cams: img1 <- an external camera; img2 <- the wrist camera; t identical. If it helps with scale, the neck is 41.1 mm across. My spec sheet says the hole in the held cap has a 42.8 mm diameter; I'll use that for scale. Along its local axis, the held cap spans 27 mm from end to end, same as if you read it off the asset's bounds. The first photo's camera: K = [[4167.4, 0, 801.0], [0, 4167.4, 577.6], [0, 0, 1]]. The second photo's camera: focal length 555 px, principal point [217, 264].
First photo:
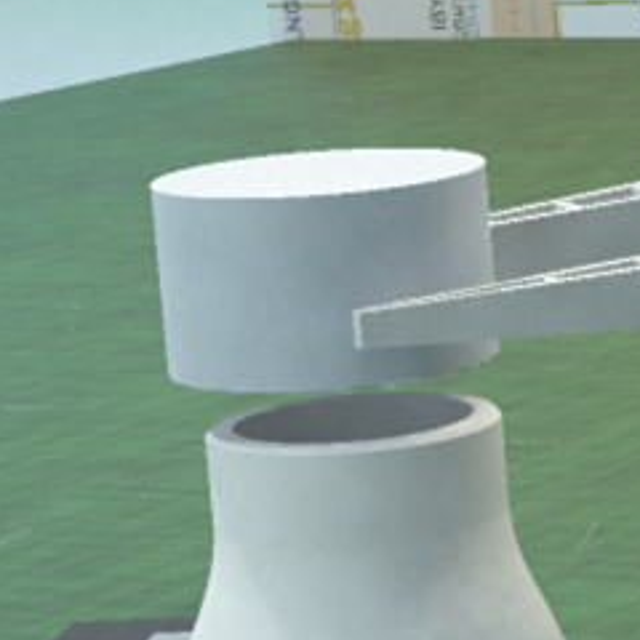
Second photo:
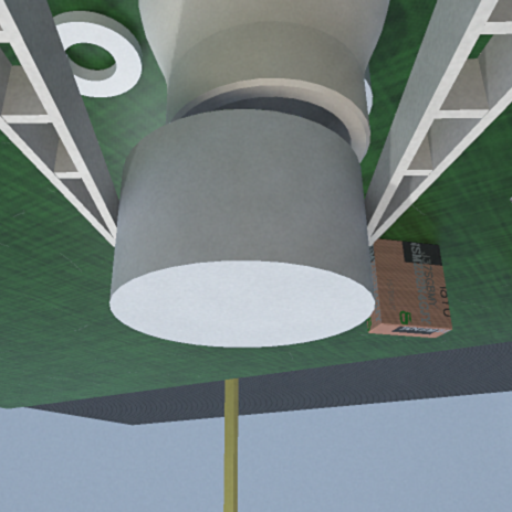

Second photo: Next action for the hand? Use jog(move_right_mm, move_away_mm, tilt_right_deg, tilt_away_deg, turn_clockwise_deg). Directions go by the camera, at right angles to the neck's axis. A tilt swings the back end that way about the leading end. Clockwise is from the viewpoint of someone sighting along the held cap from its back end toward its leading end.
jog(5.1, 0.1, 0, 0, 0)
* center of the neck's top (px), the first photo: [353, 419]
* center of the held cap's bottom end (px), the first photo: [334, 362]
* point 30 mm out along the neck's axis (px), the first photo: [334, 205]
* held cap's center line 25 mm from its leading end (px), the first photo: [319, 184]
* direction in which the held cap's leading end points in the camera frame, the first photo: [0.06, 0.97, 0.23]
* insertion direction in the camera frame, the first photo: [0.06, 0.97, 0.23]
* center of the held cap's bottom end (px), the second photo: [240, 184]
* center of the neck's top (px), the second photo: [265, 153]
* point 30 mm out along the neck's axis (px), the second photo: [268, 291]
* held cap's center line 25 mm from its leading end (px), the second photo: [240, 304]
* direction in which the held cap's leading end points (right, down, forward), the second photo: [0.01, -0.92, 0.40]
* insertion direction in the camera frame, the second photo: [0.02, -0.92, 0.40]
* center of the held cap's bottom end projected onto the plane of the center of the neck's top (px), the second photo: [240, 153]
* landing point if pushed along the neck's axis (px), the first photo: [339, 414]
